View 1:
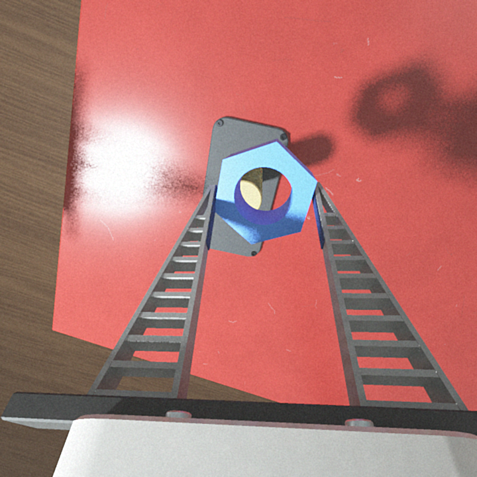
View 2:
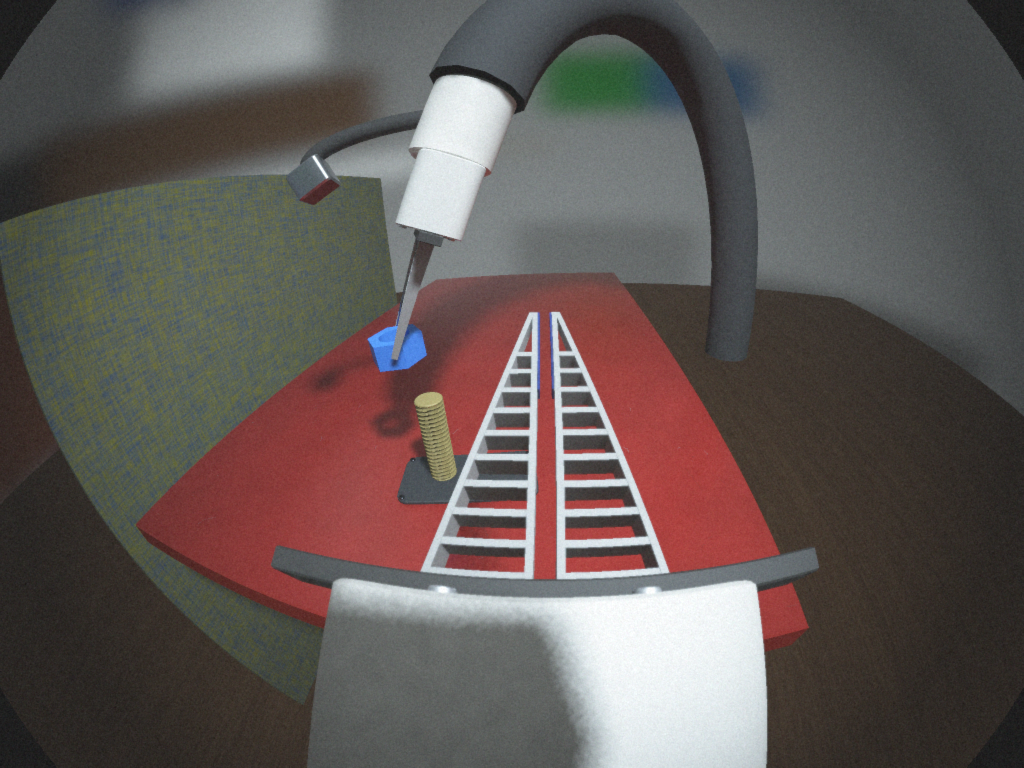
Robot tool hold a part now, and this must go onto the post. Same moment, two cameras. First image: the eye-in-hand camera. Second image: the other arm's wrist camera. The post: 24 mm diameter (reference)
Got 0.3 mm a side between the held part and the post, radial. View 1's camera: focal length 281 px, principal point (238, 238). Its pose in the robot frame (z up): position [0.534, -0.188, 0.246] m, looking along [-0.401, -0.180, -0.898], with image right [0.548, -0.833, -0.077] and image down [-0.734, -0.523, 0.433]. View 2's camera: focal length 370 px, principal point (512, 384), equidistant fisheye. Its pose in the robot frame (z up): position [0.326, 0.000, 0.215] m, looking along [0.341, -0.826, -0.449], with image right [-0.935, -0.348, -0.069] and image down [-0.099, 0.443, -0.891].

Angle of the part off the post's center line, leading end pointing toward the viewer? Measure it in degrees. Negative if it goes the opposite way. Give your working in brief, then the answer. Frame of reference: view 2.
If it were straight, the part would be seen about 70° from end-on
It's seen about 66° from end-on
Its rear end leans 70 - 66 = 4° toward the viewer, so its leading end points away from the viewer
So: -4
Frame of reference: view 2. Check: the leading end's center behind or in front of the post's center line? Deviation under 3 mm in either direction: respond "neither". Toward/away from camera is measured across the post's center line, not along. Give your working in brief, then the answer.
View 2: leading end at (399, 358), post at (428, 398)
View 1: leading end at (265, 186), post at (243, 199)
Let g be the gap along the axis, d the offset away from view 2's camera, and s the offset to the right in view 2
s ≈ -15.9 mm
In view 2 it looks 34.9 mm out along the axis: 0.89 g + 0.46 d + 0.01 s = 34.9
In view 1 it looks 9.4 mm across the axis (right is positive): 0.96 d + 0.28 s = 9.4
Solving: g = 31.9 mm, d = 14.4 mm
So: behind
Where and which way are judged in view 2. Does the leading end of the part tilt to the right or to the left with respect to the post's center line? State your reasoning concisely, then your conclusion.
Leading end at (399, 358)
20 mm back along its center line: (393, 335)
If it were straight, that would be at (395, 334)
The difference has a component of 1.3 px to the left
At about 1.29 px/mm, that's 1.3 / 1.29 = 1.0 mm
Its rear end leans asin(1.0 / 20) = 3° that way, so its leading end points to the right
So: right
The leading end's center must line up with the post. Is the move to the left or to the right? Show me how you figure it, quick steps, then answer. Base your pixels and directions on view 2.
Leading end at (399, 358), post at (428, 398)
Gap along the axis ≈ 32.1 mm
Pushed straight on, it lands at (407, 394)
Its miss has a component of 19.5 px to the left
Scale that way ≈ 1.23 px/mm
Offset = 19.5 / 1.23 = 15.9 mm
So: right
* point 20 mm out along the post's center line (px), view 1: (240, 210)
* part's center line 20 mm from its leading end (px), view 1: (263, 196)
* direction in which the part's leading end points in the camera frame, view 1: [0.14, -0.39, 0.91]
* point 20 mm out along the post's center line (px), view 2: (423, 375)
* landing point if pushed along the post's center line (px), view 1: (265, 171)
